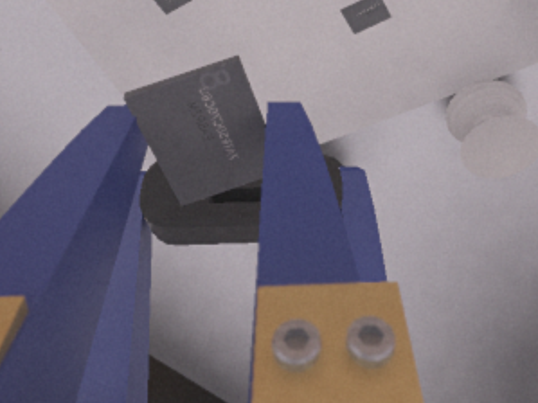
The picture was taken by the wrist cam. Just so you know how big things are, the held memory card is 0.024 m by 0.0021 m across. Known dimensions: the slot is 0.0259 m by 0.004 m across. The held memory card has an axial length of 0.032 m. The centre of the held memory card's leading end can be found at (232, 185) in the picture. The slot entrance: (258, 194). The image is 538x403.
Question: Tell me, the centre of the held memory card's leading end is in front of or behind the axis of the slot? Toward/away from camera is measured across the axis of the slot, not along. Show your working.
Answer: Leading end at (232, 185), slot at (258, 194)
Gap along the axis ≈ 22.4 mm
Pushed straight in, it lands at (238, 220)
Its miss has a component of 21.4 px toward the viewer
Scale that way ≈ 3.73 px/mm
Offset = 21.4 / 3.73 = 5.7 mm
Answer: in front
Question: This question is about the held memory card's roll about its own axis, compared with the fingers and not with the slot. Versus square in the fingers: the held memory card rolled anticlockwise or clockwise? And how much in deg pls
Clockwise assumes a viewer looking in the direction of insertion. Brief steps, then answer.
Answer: Across its leading end, its midline runs from (181, 203) to (282, 168)
Square in the fingers, that would run from (182, 197) to (283, 174)
So it's rolled about 9° anticlockwise
Answer: anticlockwise, 9°
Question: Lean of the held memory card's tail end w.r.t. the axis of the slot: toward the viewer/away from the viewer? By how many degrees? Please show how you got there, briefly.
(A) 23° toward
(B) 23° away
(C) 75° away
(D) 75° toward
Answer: Leading end at (232, 185)
30 mm back along its center line: (185, 83)
If it were straight, that would be at (221, 122)
The difference has a component of 52.5 px away from the viewer
At about 4.43 px/mm, that's 52.5 / 4.43 = 11.9 mm
Its tail end leans asin(11.9 / 30) = 23° that way, so its leading end points toward the viewer
Answer: B
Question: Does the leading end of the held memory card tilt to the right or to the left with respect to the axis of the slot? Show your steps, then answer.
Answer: Leading end at (232, 185)
30 mm back along its center line: (185, 83)
If it were straight, that would be at (221, 122)
The difference has a component of 33.2 px to the left
At about 5.26 px/mm, that's 33.2 / 5.26 = 6.3 mm
Its tail end leans asin(6.3 / 30) = 12° that way, so its leading end points to the right
Answer: right
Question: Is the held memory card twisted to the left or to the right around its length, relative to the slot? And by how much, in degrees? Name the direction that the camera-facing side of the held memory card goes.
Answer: right, 12°
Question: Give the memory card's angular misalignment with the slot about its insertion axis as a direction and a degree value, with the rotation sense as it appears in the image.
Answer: anticlockwise 12 deg
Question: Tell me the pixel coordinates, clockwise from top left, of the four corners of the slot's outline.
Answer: (210, 188), (306, 186), (307, 200), (208, 203)
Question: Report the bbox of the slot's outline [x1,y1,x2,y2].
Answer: [208, 186, 307, 203]
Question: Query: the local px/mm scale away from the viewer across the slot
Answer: 3.6
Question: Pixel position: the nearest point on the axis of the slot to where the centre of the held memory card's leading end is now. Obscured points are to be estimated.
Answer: (255, 158)
